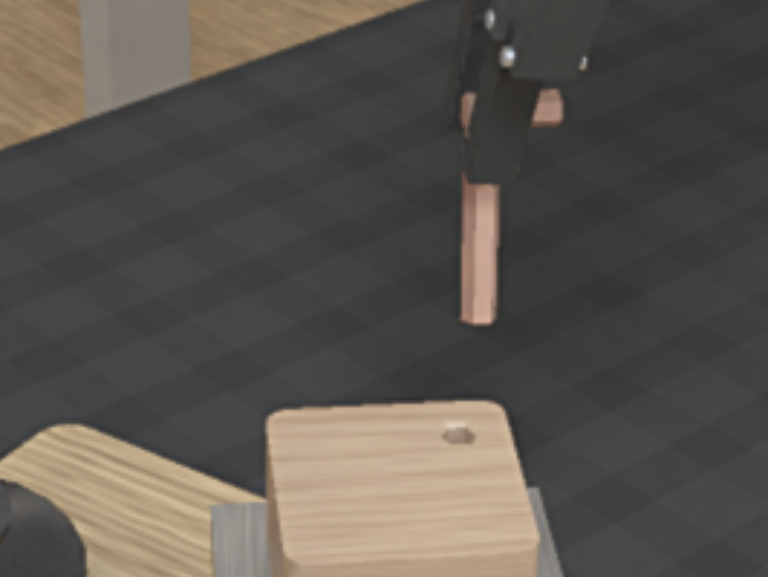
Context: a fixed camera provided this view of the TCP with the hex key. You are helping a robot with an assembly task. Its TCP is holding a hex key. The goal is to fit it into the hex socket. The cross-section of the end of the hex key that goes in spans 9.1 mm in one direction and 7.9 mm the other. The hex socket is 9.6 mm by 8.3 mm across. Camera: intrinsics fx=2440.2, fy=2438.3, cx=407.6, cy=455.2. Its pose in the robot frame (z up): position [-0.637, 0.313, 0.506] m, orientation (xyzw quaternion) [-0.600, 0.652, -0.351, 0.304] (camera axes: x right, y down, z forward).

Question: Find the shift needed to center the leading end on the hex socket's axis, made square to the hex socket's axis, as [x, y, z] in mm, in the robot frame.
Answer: [-0.4, 3.8, 0.0]
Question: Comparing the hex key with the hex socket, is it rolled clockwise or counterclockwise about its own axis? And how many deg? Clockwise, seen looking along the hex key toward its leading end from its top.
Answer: Unclear from this view: somewhere between 2° clockwise and 34° counterclockwise. A closer look or another angle would help.
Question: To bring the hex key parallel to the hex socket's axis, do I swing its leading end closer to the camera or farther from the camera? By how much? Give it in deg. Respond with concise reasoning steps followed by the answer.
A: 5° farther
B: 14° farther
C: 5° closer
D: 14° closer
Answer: Leading end at (478, 320)
30 mm back along its center line: (480, 207)
If it were straight, that would be at (483, 218)
The difference has a component of 13.7 px farther from the camera
At about 1.93 px/mm, that's 13.7 / 1.93 = 7.1 mm
Its top leans asin(7.1 / 30) = 14° that way, so its leading end points closer to the camera
Answer: B
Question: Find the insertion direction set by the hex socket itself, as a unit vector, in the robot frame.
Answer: [0.00, 0.00, -1.00]
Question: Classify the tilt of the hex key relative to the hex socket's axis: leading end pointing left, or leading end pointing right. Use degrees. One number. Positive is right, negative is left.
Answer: 1
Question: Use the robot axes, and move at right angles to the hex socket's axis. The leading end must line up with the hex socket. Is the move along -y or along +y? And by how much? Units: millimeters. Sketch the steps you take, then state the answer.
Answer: Move right ≈ -3.8 mm, along [-0.14, -0.99, 0.00]
Move farther from the camera ≈ -0.9 mm, along [0.99, -0.14, 0.00]
y: -3.8 × -0.99 + -0.9 × -0.14 = 3.9 mm
Answer: 3.9 mm +y
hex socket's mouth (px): (458, 433)
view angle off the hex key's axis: 72°
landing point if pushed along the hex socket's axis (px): (473, 432)
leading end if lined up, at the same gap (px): (463, 321)
